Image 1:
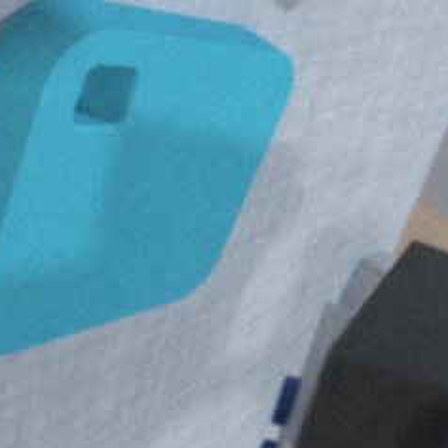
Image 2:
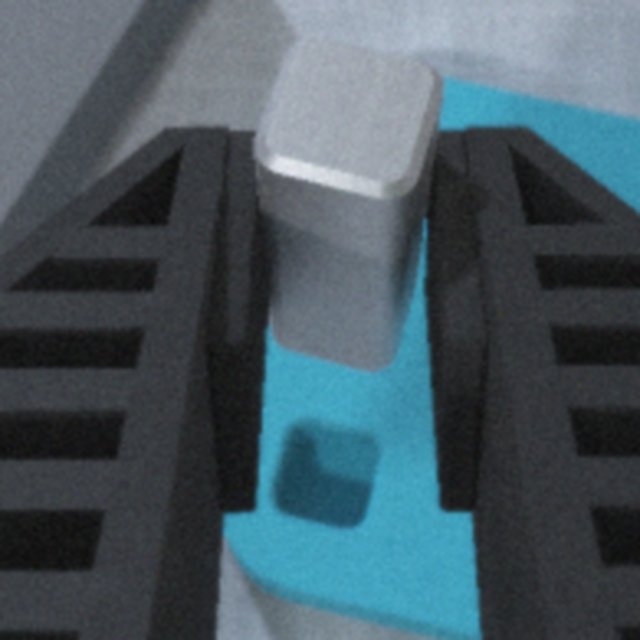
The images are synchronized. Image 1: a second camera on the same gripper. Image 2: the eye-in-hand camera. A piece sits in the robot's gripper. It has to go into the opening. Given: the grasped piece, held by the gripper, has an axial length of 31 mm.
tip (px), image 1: [358, 277]
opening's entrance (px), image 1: [106, 98]
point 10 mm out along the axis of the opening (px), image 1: [152, 130]
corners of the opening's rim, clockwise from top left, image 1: [90, 66], [140, 70], [120, 127], [70, 128]
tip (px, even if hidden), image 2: [344, 305]
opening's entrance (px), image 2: [327, 474]
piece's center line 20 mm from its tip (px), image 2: [348, 191]
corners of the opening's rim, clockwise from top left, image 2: [293, 417], [384, 439], [362, 533], [268, 509]
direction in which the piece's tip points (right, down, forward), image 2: [-0.02, 0.52, 0.85]
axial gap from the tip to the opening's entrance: 52 mm
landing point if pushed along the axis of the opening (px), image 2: [343, 462]
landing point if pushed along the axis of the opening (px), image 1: [111, 106]
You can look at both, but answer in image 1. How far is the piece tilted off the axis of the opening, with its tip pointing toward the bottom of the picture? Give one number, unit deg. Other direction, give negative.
1.4
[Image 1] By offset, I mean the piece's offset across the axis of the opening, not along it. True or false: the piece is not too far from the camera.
False
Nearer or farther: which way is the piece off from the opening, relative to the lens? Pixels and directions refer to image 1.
Farther
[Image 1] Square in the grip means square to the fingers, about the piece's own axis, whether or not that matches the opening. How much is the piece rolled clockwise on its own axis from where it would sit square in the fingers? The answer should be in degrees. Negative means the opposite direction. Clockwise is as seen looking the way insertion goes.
16.1
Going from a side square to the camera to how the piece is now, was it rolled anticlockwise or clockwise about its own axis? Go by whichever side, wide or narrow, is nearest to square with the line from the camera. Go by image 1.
anticlockwise
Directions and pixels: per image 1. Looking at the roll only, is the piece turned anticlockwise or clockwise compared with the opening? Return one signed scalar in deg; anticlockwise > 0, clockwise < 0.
-2.2
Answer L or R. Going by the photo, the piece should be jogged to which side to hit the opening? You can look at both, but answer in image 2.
L
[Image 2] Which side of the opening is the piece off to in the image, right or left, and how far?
Right, 2 mm
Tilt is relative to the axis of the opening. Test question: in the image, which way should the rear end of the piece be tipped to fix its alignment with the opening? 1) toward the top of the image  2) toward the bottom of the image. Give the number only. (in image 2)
2
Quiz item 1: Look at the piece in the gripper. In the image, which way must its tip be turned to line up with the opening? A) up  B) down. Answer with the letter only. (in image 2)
A
